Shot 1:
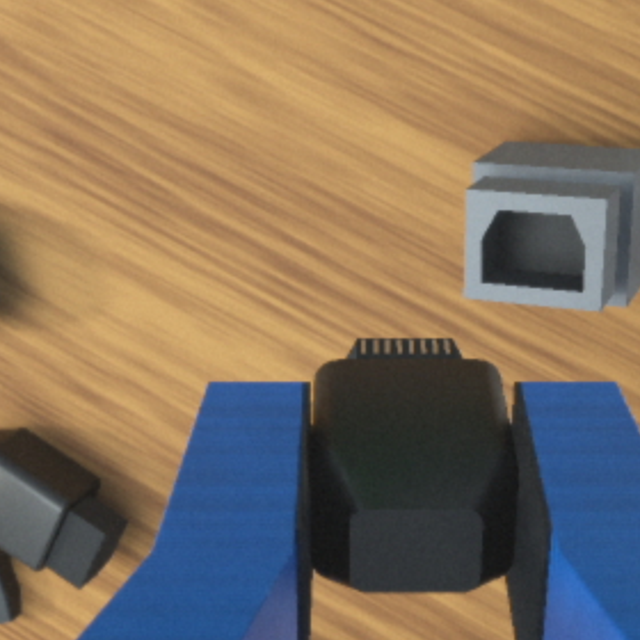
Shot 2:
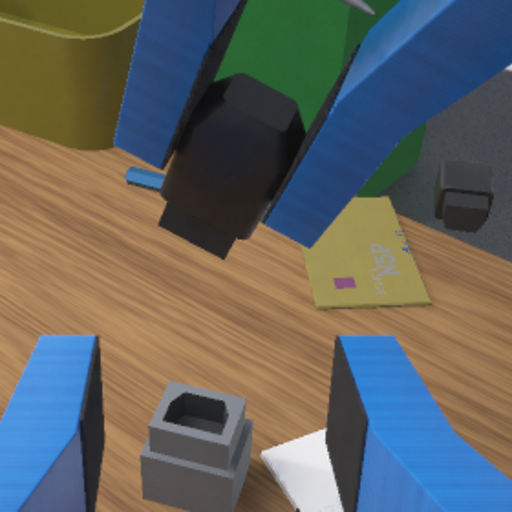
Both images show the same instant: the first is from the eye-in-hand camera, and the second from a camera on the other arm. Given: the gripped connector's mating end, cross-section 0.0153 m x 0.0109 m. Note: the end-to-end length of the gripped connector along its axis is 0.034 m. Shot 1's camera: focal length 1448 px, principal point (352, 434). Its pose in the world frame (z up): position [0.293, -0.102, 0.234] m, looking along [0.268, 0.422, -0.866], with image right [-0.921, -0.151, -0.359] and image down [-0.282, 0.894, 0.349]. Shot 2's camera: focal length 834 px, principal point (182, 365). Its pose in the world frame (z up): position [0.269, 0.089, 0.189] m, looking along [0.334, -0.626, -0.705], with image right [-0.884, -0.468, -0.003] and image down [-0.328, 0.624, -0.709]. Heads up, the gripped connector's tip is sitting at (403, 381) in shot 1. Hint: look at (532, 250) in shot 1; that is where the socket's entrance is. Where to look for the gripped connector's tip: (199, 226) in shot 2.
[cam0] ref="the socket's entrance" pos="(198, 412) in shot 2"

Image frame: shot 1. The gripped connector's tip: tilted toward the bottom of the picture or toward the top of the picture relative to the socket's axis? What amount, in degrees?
7° up
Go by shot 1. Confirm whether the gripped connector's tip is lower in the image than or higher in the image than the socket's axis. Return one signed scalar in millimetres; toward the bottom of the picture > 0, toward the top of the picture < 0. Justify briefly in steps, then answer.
Tip at (403, 381), socket at (532, 250)
Gap along the axis ≈ 58.4 mm
Pushed straight in, it lands at (532, 256)
Its miss has a component of 6.2 px toward the bottom of the picture
Scale that way ≈ 6.58 px/mm
Offset = 6.2 / 6.58 = 0.9 mm
Answer: +0.9
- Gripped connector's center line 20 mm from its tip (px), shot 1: (410, 471)
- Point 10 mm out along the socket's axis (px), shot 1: (515, 267)
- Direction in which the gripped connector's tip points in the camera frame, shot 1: [0.00, -0.49, 0.87]
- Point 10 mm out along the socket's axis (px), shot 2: (198, 385)
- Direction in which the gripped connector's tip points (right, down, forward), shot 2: [-0.29, 0.49, 0.82]
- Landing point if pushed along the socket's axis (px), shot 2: (197, 414)
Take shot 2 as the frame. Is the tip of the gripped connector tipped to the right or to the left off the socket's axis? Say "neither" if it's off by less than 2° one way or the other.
Left
